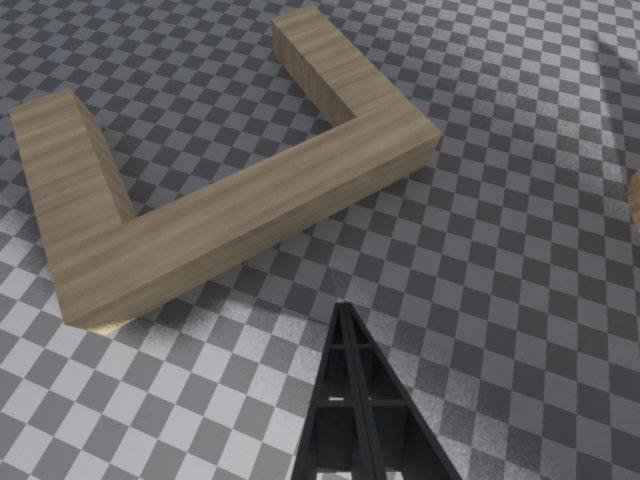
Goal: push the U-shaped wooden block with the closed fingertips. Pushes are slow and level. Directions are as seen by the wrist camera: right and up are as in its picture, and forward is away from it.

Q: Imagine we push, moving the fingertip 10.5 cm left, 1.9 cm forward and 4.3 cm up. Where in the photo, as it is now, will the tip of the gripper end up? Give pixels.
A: [104, 213]

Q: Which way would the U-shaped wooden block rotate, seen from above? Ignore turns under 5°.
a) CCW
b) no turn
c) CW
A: c

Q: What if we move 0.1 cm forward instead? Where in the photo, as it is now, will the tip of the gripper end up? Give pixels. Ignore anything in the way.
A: [342, 319]

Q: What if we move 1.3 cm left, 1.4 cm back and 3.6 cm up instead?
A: [308, 224]

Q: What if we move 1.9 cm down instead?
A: [342, 369]

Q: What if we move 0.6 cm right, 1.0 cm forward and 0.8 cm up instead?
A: [355, 295]

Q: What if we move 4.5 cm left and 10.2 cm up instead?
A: [225, 56]
